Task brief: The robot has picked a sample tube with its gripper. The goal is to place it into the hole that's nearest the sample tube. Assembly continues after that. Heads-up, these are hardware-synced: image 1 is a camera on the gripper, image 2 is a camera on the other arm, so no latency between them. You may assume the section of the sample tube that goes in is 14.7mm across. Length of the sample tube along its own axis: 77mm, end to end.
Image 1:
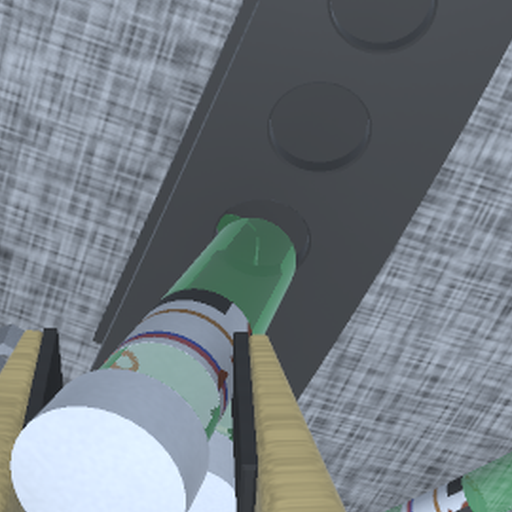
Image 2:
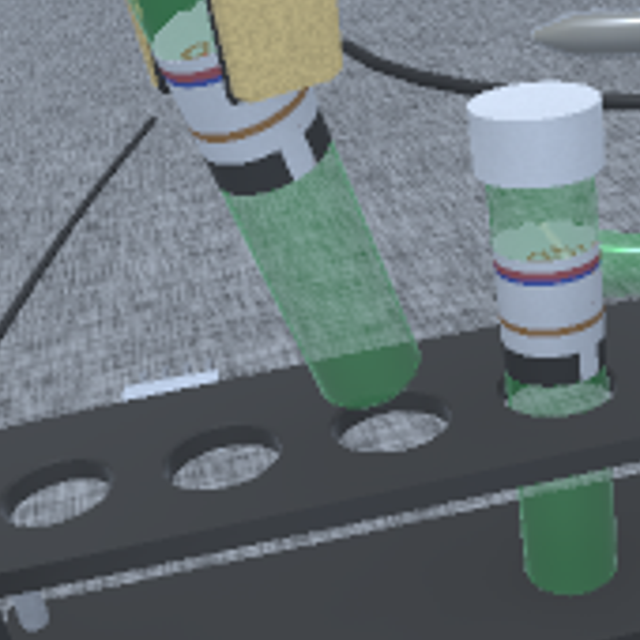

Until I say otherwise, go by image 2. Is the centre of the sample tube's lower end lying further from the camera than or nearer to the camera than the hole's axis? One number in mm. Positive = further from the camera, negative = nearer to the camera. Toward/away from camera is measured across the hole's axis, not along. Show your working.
Image 2: leading end at [371, 372], hole at [390, 418]
Image 1: leading end at [254, 257], hole at [261, 240]
Let g be the gap along the axis, d the offset away from image 2's camera, and s the offset to the right in image 2
s ≈ -1.7 mm
In image 2 it looks 6.7 mm out along the axis: 0.86 g + 0.5 d = 6.7
In image 1 it looks -1.0 mm across the axis (right is positive): 0.92 d - 0.39 s = -1.0
Solving: g = 8.8 mm, d = -1.8 mm
Answer: -1.8
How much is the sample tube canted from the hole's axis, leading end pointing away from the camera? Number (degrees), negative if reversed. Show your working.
If it were straight, the sample tube would be seen about 62° from end-on
It's seen about 48° from end-on
Its tail end leans 62 - 48 = 14° nearer to the camera, so its leading end points further from the camera
Answer: 14
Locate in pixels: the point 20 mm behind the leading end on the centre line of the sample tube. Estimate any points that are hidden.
[322, 266]
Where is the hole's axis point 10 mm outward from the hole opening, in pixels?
[381, 357]
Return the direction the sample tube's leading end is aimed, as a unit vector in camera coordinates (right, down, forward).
[0.23, 0.63, 0.74]
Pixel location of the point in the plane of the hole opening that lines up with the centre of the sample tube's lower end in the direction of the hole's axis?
[380, 426]
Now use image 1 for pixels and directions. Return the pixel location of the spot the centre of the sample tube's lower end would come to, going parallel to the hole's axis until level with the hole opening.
[257, 229]
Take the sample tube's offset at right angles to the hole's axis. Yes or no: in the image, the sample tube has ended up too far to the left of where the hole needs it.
Yes
